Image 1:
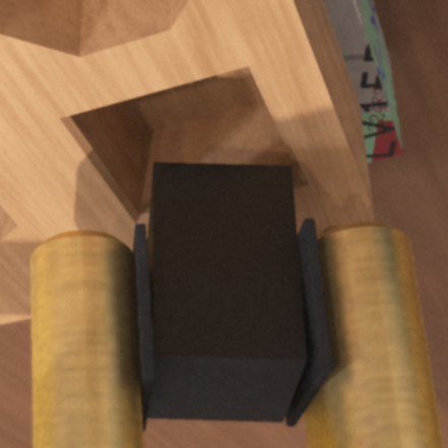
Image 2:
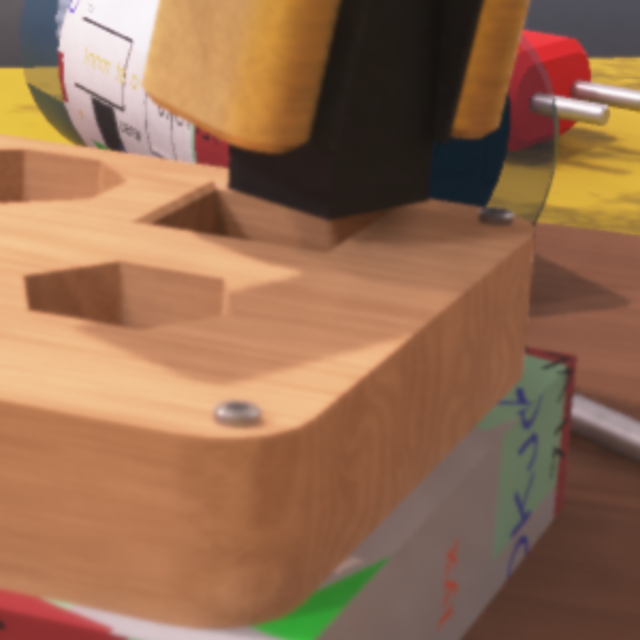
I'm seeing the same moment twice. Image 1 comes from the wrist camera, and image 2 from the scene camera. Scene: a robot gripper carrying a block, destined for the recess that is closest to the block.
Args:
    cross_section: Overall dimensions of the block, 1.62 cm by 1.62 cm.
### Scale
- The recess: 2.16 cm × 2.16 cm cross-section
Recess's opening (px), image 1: [188, 153]
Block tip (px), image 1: [215, 204]
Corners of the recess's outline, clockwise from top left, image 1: [68, 121], [248, 71], [300, 183], [139, 220]
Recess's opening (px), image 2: [266, 214]
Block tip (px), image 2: [328, 195]
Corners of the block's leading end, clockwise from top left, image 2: [227, 188], [328, 171], [428, 201], [328, 220]
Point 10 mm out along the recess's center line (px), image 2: [271, 129]
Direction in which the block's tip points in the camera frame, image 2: [-0.07, 0.97, 0.24]
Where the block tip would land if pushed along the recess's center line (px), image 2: [326, 221]
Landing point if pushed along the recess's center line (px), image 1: [214, 183]
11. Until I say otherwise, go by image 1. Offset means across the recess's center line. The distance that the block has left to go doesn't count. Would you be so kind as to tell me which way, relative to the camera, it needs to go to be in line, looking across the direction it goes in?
Toward the camera
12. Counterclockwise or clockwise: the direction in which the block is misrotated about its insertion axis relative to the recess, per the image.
clockwise
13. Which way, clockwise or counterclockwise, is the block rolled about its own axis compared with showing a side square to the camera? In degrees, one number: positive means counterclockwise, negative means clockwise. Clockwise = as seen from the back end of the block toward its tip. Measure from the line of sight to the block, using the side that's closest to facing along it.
-7
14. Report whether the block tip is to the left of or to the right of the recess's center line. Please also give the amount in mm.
Right, 3.1 mm
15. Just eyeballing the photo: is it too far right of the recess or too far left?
It's too far right.
